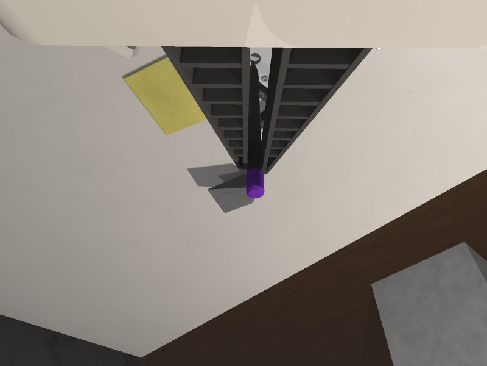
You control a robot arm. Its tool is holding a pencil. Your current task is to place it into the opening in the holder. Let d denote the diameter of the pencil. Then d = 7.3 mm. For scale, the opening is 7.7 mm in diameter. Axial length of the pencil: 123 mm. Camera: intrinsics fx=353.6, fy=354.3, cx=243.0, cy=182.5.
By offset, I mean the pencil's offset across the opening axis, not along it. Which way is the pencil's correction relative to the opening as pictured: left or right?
Right
